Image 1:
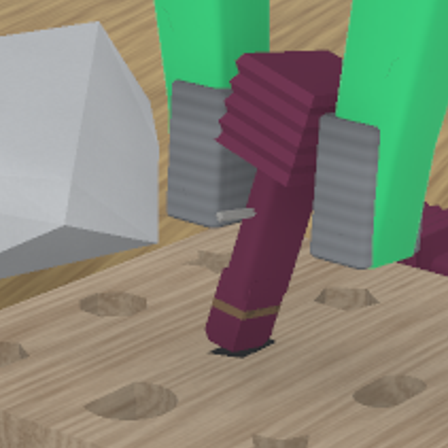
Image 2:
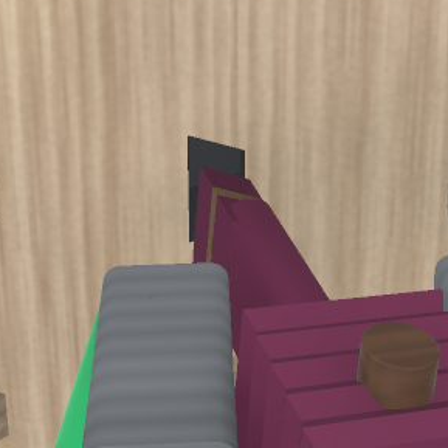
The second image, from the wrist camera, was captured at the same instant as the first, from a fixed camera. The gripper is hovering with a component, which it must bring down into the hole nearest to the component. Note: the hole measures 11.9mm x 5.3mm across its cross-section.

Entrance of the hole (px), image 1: [245, 345]
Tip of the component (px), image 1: [238, 342]
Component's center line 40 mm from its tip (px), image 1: [315, 92]
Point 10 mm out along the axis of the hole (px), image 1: [246, 282]
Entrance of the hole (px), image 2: [216, 188]
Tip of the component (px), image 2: [216, 210]
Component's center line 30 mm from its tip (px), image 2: [331, 422]
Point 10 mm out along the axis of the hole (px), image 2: [219, 257]
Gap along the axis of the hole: 0.10 cm
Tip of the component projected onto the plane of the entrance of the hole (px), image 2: [215, 204]
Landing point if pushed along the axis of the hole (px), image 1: [238, 348]
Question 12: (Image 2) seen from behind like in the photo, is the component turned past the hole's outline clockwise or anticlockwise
clockwise
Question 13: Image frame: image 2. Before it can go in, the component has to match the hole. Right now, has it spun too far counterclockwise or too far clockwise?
clockwise
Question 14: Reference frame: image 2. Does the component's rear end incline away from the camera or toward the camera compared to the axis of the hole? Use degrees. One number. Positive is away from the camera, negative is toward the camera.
-5.9
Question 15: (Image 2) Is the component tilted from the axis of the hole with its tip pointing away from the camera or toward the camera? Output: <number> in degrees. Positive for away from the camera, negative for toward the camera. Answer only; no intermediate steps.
5.9
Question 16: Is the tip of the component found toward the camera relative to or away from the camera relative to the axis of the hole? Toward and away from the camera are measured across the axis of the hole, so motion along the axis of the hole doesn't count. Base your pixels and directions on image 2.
Away
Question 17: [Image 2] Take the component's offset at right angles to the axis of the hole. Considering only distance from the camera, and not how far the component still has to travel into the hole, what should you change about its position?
Move it closer to the camera
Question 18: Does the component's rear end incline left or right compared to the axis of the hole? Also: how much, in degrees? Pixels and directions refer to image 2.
Right, 14.3°
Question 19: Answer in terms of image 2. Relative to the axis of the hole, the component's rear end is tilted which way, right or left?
Right
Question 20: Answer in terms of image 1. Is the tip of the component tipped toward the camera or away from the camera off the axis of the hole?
Away
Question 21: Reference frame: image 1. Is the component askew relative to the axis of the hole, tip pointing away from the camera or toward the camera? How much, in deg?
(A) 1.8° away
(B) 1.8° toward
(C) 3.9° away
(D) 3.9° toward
C
